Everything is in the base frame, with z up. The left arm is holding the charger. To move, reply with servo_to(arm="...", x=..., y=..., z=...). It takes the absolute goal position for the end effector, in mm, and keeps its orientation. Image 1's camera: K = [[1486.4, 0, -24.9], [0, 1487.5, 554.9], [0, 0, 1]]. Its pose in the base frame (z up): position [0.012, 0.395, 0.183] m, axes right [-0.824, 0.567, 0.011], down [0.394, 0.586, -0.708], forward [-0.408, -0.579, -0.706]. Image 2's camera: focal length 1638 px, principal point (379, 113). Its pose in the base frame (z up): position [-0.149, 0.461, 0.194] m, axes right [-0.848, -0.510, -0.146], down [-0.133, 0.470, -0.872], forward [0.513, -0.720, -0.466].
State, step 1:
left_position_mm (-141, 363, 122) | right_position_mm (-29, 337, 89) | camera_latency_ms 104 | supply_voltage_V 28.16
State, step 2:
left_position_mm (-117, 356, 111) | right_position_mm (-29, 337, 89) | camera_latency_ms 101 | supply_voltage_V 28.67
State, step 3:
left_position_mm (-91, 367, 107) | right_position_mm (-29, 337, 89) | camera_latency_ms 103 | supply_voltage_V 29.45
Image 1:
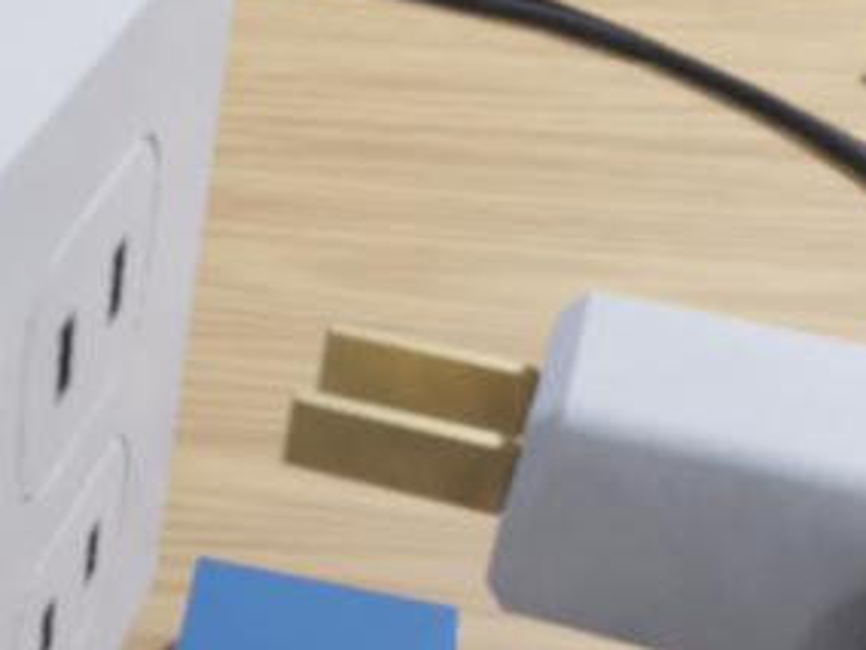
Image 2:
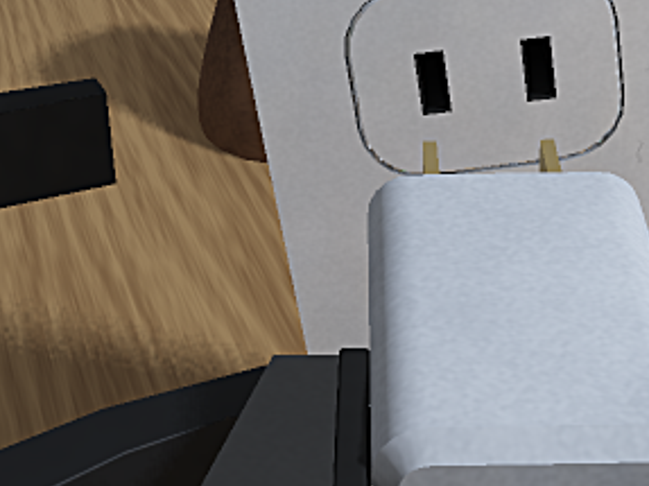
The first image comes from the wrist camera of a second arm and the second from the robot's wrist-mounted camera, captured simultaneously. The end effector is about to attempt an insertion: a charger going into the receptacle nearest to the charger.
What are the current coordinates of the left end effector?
(-91, 367, 107)
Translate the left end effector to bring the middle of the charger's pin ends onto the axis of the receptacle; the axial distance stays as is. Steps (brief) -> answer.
Now at (-91, 367, 107)
Move by (-1, -1, 1)
x: -91 - 1 = -92
y: 367 - 1 = 366
z: 107 + 1 = 108
Answer: servo_to(arm="left", x=-92, y=366, z=108)
